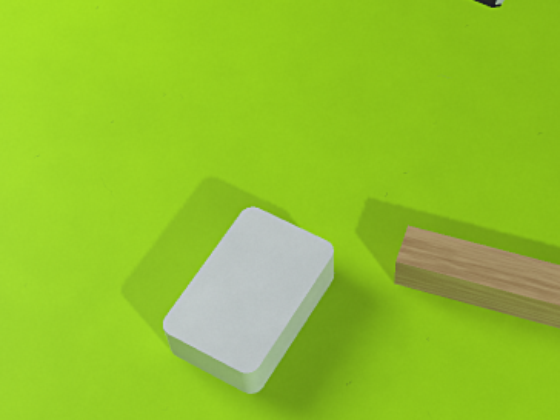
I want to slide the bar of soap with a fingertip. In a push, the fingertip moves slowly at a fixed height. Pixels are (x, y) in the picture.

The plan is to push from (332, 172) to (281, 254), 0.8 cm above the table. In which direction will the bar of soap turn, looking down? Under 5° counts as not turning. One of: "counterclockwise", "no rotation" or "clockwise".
no rotation
